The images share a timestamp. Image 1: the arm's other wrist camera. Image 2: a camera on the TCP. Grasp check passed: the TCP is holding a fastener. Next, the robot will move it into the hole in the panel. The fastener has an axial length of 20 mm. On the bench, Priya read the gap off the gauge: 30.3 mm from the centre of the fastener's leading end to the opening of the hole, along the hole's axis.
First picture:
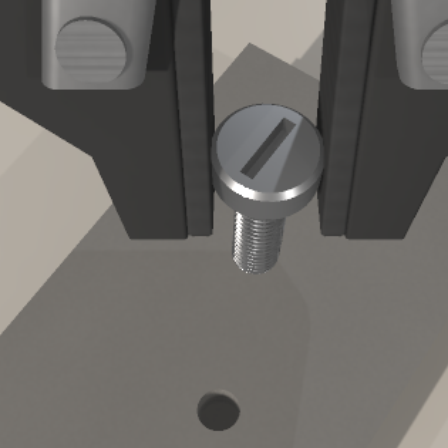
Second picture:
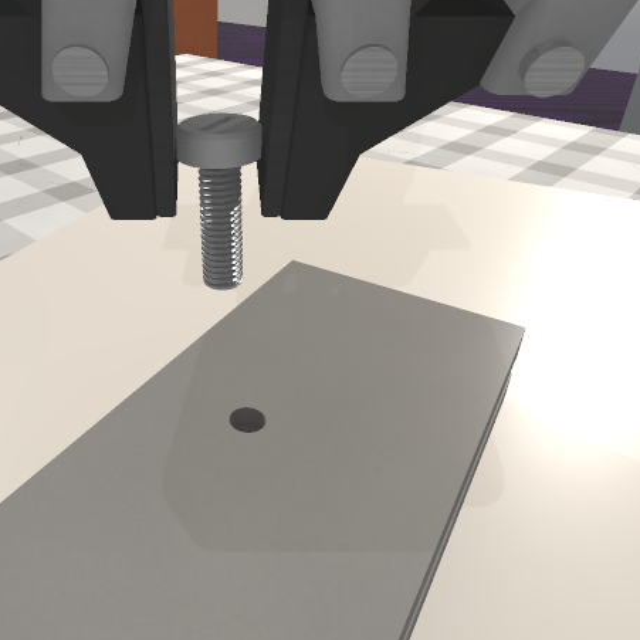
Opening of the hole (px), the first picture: (218, 410)
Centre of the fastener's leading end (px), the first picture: (255, 254)
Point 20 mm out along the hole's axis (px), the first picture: (213, 363)
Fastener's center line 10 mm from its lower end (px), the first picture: (261, 206)
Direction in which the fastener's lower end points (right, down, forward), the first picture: [-0.04, 0.37, 0.93]
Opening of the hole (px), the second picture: (247, 419)
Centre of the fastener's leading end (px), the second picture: (223, 281)
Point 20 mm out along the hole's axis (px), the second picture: (252, 313)
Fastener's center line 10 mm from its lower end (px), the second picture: (220, 205)
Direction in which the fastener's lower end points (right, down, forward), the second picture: [0.04, 0.87, 0.49]
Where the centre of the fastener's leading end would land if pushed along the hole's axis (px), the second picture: (219, 460)
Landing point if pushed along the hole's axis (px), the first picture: (252, 349)
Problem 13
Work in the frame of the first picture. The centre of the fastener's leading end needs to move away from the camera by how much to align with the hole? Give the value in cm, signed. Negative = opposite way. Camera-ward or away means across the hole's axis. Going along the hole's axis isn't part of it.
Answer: -0.85
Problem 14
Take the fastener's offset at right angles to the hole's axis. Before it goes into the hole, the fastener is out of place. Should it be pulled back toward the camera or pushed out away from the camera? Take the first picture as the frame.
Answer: Pulled back
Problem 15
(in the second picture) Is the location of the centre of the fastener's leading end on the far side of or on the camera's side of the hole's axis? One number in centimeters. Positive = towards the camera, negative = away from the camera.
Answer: +0.90
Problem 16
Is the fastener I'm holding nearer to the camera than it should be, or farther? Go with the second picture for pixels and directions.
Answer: It's nearer than it should be.
